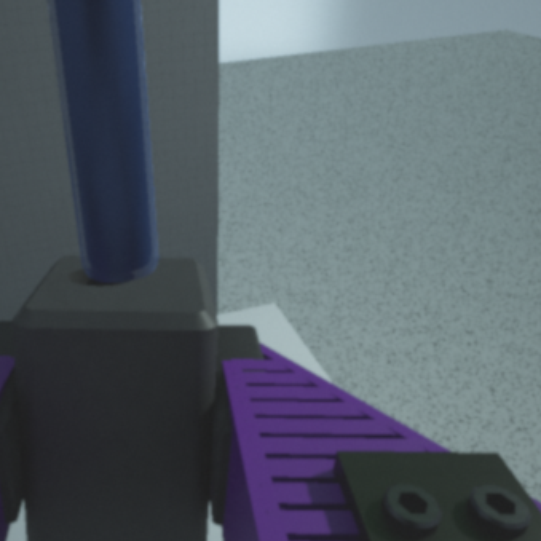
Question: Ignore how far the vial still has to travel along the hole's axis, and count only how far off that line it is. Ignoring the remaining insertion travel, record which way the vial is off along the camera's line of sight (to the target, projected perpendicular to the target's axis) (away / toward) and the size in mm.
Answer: Toward, 24.3 mm
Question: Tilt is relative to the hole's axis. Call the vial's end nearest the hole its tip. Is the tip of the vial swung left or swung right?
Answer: It's swung right.
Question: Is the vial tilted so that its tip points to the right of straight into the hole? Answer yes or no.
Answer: yes
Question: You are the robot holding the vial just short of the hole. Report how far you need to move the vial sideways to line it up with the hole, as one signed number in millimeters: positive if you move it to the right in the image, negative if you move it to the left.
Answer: -2.6 mm
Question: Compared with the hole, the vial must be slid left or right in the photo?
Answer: Left
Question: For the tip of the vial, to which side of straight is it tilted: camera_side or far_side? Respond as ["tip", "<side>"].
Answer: ["tip", "far_side"]
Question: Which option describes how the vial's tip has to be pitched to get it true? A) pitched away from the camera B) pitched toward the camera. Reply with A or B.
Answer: B
